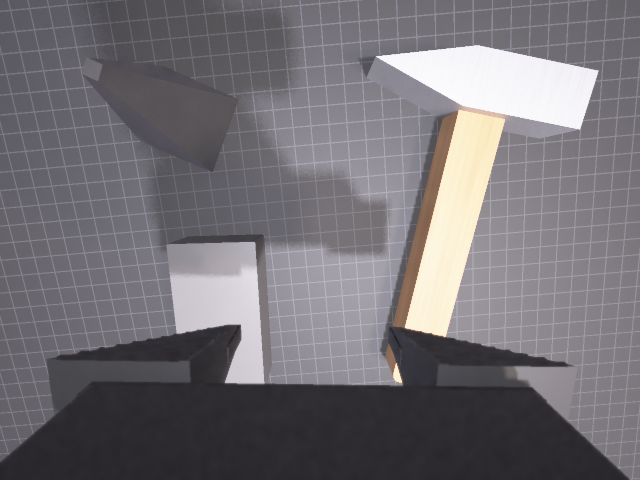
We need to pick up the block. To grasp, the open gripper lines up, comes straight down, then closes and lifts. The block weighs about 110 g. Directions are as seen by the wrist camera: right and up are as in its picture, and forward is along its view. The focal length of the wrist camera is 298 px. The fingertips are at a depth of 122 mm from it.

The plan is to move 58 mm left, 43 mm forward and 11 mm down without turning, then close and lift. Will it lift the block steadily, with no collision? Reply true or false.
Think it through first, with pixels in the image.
Open fingertips: (157, 327) and (266, 328)
Their height above the table: 34 mm
Way in: clear.
Between the pads: nothing. They close 6 mm short of it.
Answer: false

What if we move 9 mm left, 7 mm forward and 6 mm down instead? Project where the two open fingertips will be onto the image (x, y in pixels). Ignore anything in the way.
(225, 340) and (364, 342)

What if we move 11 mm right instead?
(269, 332) and (415, 334)
